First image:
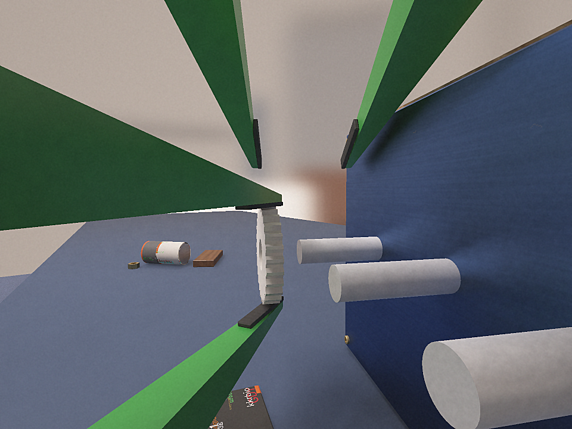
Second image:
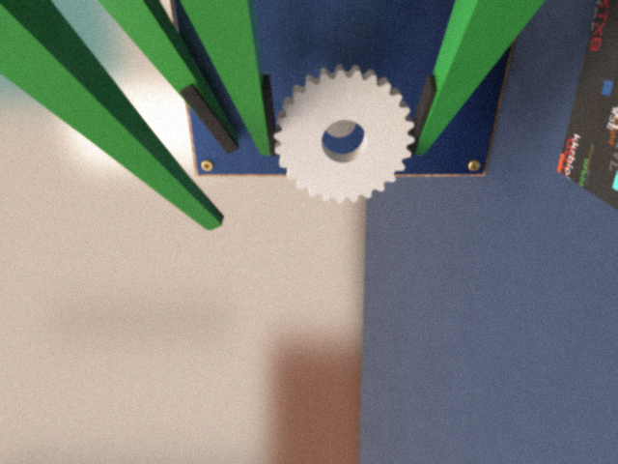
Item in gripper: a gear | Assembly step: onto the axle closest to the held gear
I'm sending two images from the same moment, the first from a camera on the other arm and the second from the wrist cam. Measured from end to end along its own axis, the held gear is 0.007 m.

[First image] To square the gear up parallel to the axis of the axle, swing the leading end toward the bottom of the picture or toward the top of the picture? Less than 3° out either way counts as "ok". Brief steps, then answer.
Leading end at [275, 253]
10 mm back along its center line: [255, 254]
If it were straight, that would be at [255, 254]
The difference has a component of 0.0 px toward the top of the picture
At about 2.11 px/mm, that's 0.0 / 2.11 = 0.0 mm
Its back end leans asin(0.0 / 10) = 0° that way
So: ok
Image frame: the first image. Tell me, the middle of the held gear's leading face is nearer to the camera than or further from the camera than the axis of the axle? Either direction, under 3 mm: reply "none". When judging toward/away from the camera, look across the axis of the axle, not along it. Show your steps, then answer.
The first image: leading end at [275, 253], axle at [299, 251]
The second image: leading end at [342, 133], axle at [339, 121]
Let g be the gap along the axis, d the offset away from the first image's camera, and s the offset downward in the first image
s ≈ 0.4 mm
In the first image it looks 11.4 mm out along the axis: 0.98 g + 0.22 d = 11.4
In the second image it looks 4.2 mm out along the axis: 0.35 g + 0.94 d - 0.03 s = 4.2
Solving: g = 11.6 mm, d = 0.2 mm
So: none
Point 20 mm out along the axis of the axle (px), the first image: [258, 253]
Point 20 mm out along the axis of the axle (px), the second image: [343, 143]
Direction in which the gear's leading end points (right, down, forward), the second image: [0.00, -0.54, 0.84]
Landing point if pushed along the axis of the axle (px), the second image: [340, 121]
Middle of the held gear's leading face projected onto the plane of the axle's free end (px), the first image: [299, 252]
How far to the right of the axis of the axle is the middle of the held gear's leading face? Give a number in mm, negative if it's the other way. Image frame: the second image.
0.4
